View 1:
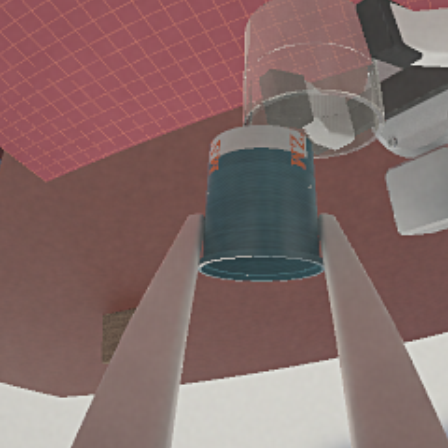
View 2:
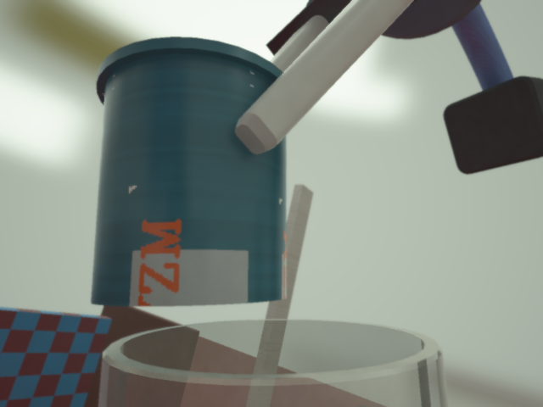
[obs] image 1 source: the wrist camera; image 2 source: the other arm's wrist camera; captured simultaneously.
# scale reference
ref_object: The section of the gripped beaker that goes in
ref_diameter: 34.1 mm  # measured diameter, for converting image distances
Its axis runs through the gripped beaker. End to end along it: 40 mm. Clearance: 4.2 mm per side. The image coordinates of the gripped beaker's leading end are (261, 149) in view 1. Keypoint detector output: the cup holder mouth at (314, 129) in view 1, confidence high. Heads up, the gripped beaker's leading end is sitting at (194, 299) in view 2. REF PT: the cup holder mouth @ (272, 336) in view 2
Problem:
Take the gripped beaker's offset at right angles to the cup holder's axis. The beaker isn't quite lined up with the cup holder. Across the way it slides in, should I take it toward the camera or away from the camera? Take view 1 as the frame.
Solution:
toward

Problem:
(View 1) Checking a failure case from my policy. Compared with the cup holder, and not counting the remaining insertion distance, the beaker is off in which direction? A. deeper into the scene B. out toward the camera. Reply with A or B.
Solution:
A
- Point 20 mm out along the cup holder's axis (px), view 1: (317, 185)
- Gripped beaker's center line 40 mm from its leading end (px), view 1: (261, 269)
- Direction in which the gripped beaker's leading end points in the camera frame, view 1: [0.00, -0.96, 0.29]
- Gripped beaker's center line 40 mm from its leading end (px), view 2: (200, 101)
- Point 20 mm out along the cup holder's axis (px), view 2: (270, 207)
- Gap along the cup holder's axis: 5.1 mm
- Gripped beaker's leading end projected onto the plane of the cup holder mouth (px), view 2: (193, 327)
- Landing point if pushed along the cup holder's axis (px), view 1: (261, 136)
